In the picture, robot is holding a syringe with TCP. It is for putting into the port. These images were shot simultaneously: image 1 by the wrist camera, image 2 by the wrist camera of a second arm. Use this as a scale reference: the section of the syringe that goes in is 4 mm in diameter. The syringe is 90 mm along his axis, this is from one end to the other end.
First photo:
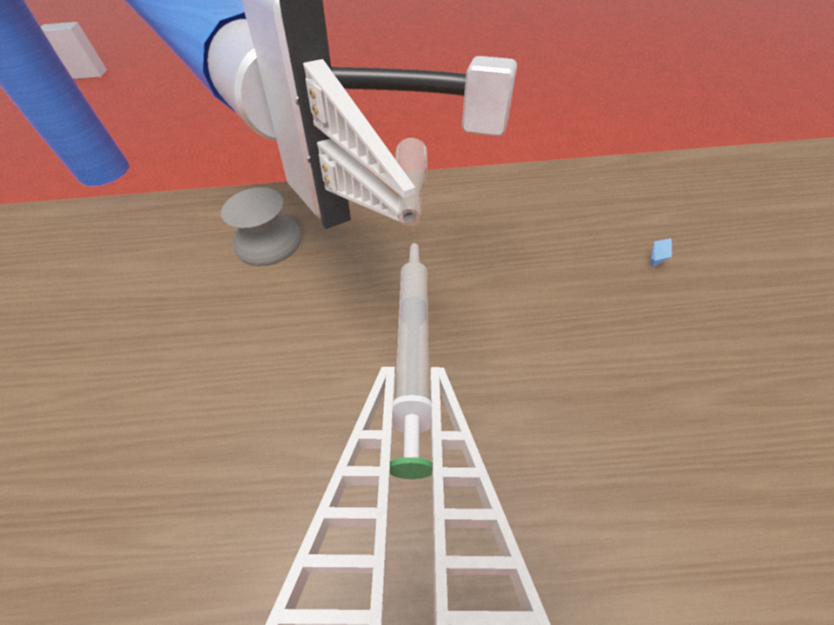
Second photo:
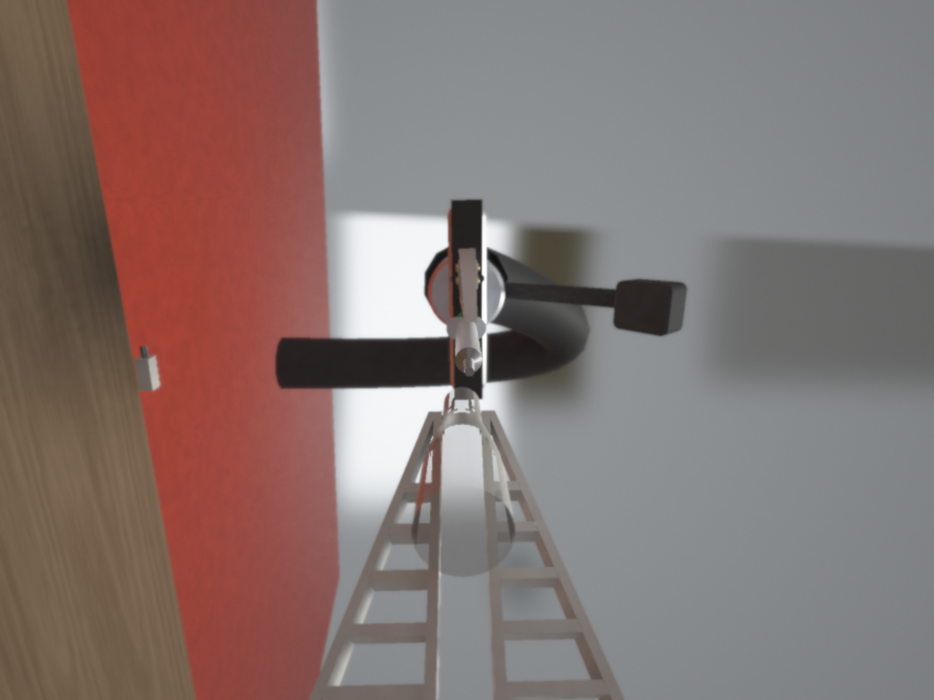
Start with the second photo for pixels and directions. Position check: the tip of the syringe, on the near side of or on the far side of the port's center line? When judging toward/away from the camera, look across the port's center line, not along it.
Near side
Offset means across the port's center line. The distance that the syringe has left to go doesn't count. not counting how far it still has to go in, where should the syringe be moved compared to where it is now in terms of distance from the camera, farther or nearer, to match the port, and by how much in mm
farther, 2.3 mm
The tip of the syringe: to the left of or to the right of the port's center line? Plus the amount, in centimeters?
0.29 cm right
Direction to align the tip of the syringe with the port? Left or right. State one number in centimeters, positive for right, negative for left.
-0.29
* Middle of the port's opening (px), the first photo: [409, 217]
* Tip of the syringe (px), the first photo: [414, 246]
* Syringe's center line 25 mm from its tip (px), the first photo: [413, 290]
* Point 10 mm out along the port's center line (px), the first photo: [409, 231]
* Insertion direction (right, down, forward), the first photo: [0.01, -0.75, 0.66]
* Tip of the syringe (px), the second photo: [469, 371]
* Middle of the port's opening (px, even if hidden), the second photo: [461, 403]
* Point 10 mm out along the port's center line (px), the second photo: [461, 392]
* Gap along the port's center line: 2.33 cm
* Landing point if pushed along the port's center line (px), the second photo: [471, 395]
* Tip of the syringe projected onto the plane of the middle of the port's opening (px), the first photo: [415, 212]
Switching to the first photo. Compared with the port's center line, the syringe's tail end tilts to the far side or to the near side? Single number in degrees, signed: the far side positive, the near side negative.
0
